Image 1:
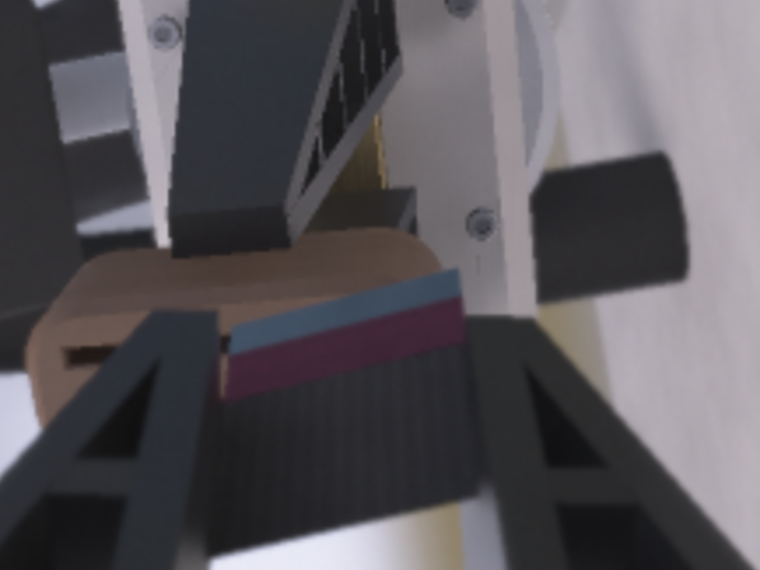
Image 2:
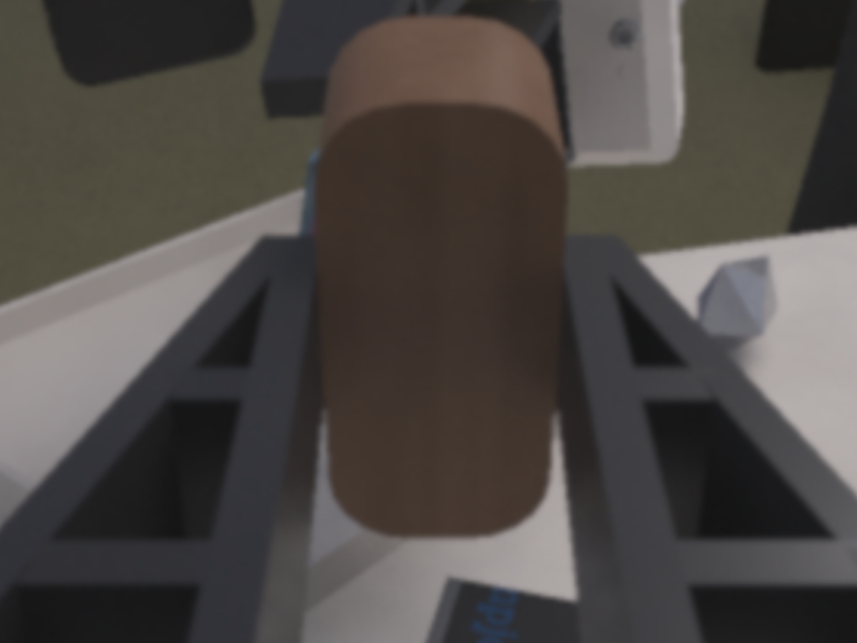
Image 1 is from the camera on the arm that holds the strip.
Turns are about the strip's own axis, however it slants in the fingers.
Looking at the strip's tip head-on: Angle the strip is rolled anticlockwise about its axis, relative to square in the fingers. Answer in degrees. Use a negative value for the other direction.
-18
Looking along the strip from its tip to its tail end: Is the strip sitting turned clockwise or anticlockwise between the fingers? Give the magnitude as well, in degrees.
18° clockwise
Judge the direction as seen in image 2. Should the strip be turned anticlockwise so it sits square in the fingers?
Yes
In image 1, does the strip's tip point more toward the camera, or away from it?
Away
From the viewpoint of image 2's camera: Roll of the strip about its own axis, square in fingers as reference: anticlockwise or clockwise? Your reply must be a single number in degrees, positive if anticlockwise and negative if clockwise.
-18
